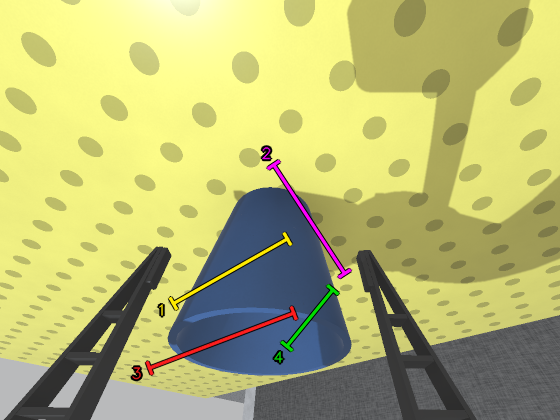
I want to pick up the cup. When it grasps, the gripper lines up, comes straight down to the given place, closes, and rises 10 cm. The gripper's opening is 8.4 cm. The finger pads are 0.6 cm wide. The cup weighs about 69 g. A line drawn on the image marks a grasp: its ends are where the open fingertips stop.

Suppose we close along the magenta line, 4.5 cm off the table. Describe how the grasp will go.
A finger catches its edge, and pushes it aside.
